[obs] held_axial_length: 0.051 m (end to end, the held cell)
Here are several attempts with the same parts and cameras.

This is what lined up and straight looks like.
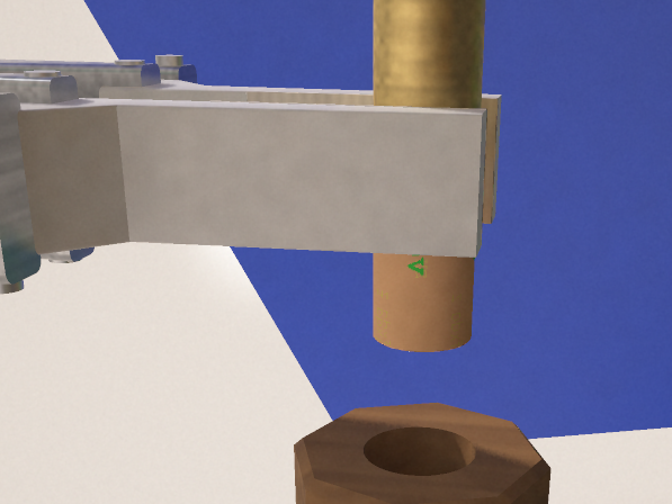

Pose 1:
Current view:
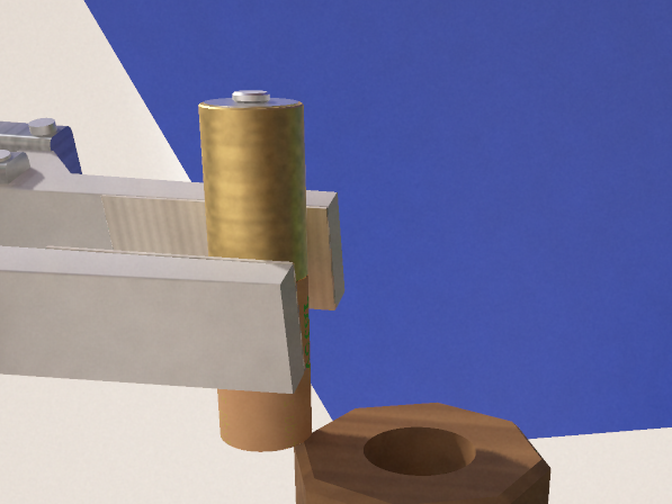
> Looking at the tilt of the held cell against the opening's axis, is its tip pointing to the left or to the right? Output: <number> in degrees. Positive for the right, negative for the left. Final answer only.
0.0
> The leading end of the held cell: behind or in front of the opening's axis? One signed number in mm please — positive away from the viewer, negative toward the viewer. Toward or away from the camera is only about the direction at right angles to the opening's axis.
6.0
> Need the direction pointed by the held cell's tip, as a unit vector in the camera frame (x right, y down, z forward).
[-0.01, 0.92, 0.39]

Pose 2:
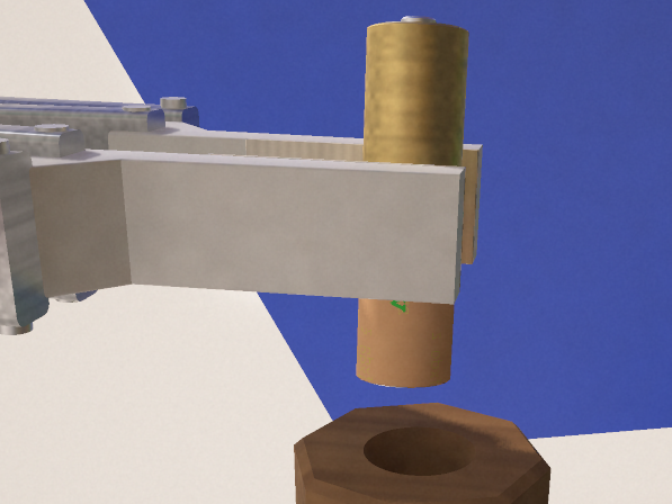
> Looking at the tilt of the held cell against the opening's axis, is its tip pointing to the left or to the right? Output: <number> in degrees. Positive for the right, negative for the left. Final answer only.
-1.5
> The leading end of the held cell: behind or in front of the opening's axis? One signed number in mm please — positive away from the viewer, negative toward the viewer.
3.4
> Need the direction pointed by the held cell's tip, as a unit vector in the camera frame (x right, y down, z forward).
[-0.04, 0.97, 0.24]

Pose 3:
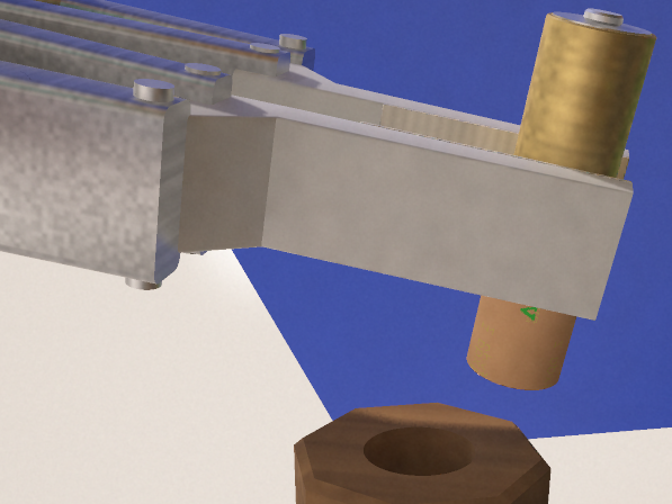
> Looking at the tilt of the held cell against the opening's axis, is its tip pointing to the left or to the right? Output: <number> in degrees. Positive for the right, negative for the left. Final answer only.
-9.8
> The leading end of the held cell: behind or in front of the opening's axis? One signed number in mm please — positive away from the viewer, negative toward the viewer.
5.1
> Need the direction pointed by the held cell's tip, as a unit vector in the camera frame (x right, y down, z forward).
[-0.17, 0.87, 0.46]

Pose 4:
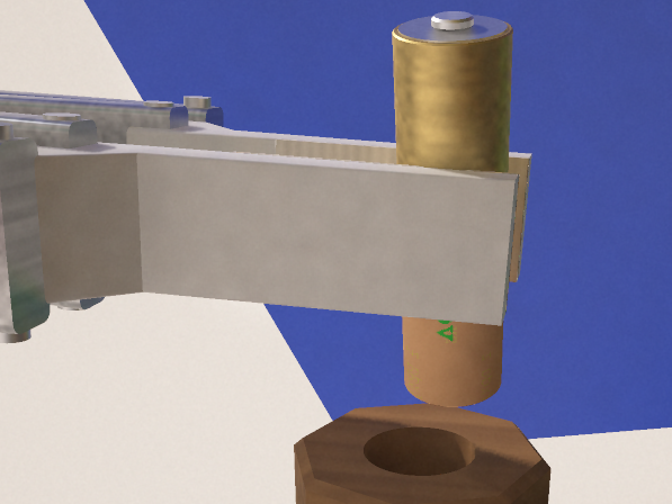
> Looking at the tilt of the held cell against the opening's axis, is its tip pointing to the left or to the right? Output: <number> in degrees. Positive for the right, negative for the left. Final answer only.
2.0
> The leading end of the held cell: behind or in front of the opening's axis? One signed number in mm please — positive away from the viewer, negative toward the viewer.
-0.4
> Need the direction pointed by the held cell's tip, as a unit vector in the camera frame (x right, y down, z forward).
[0.04, 0.83, 0.56]

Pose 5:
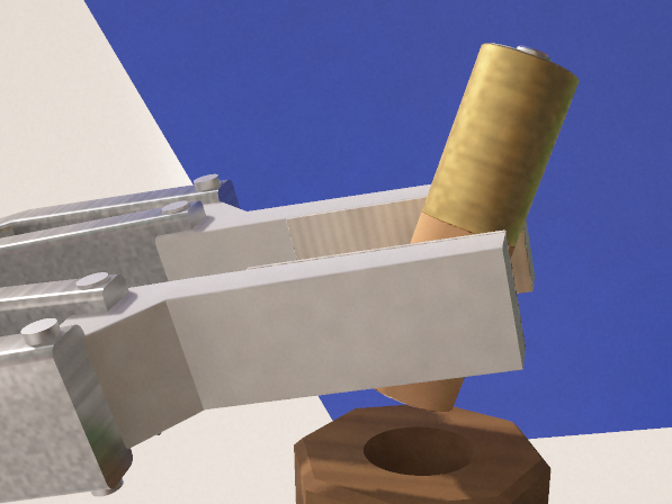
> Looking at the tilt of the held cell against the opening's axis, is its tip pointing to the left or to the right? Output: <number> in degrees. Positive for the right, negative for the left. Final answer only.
-19.0
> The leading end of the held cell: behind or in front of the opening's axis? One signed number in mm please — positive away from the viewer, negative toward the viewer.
0.0
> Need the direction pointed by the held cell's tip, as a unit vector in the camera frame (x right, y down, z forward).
[-0.34, 0.91, 0.23]

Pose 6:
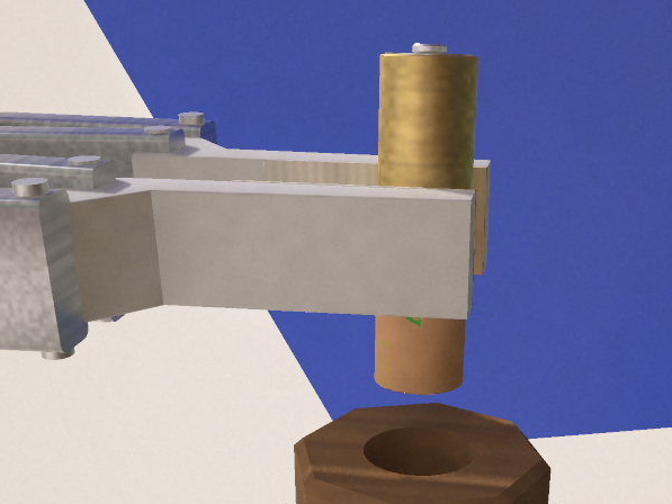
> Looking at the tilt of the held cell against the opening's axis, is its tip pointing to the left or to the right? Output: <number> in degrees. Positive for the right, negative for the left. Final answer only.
-0.7
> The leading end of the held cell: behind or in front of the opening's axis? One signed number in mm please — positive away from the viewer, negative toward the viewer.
12.4
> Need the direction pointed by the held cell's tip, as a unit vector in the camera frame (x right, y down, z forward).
[-0.02, 0.94, 0.34]
